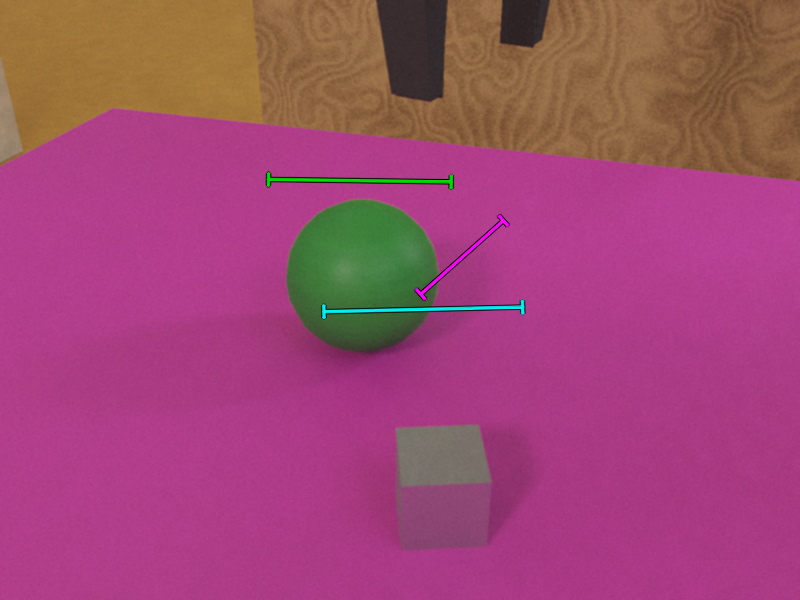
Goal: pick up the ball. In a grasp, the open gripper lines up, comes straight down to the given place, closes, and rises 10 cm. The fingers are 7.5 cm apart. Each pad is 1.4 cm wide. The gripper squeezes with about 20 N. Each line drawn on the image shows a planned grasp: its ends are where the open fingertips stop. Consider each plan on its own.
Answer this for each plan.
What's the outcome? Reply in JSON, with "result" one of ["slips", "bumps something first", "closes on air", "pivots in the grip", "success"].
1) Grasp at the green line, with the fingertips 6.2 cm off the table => {"result": "closes on air"}
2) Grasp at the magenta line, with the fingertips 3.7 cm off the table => {"result": "bumps something first"}
